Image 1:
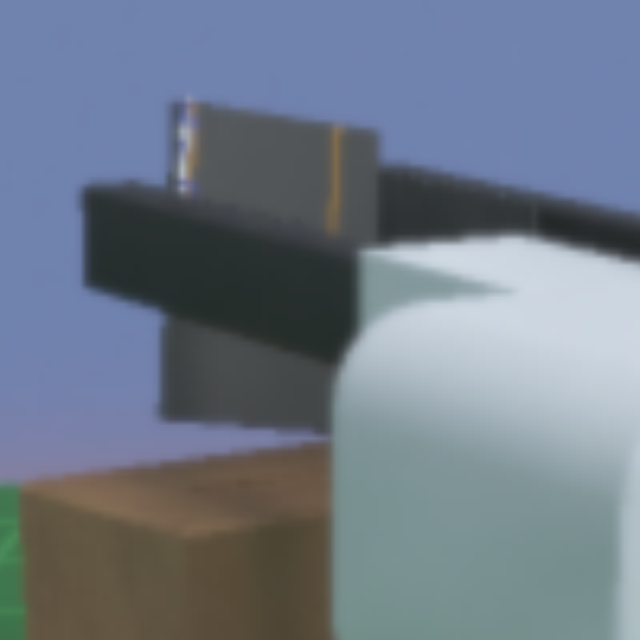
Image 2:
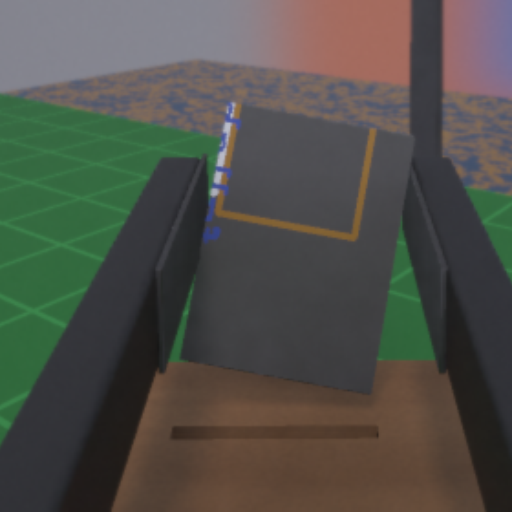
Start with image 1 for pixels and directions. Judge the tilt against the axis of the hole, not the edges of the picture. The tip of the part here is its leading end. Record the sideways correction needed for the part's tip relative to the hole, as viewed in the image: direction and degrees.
Right, 4°

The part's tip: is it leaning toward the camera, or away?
toward

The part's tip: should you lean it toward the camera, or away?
away

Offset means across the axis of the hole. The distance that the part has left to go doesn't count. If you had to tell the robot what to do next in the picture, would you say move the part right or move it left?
I'd say move it right.

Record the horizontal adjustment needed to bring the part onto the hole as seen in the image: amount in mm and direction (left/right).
2.7 mm right

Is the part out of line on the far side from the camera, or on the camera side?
On the far side from the camera, 4.2 mm.

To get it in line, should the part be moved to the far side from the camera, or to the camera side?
To the camera side, 4.2 mm.

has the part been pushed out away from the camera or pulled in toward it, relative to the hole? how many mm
pushed out away from the camera, 4.2 mm
